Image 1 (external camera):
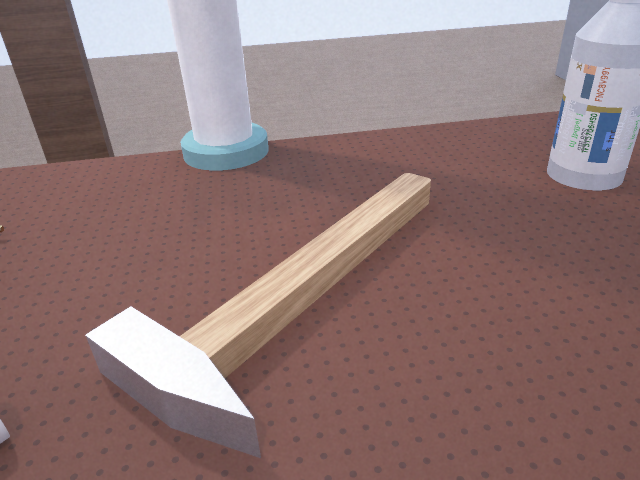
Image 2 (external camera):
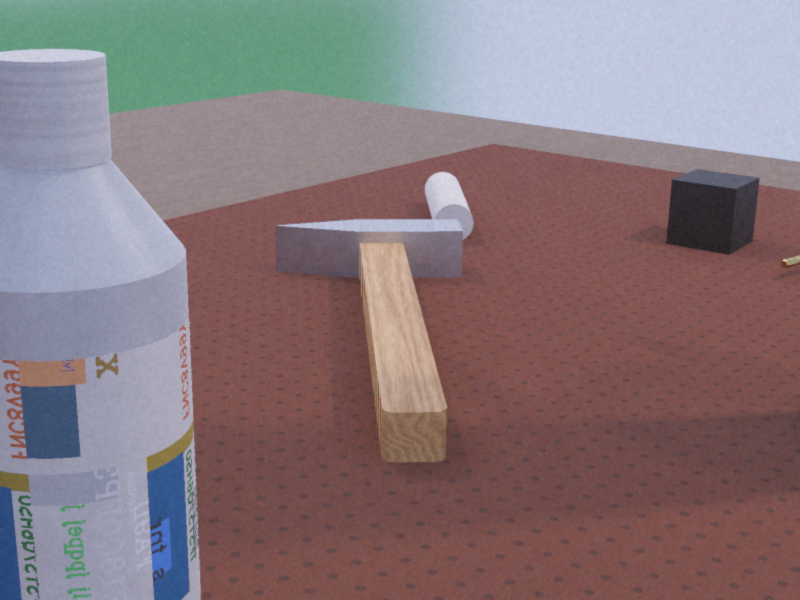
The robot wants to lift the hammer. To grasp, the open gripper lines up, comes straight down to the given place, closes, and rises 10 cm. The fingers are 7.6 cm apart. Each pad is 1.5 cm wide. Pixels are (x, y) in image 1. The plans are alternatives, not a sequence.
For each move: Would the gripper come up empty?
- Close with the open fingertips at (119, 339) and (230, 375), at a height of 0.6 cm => No.
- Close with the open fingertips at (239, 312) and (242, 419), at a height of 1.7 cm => Yes.
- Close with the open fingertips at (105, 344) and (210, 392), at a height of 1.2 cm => Yes.
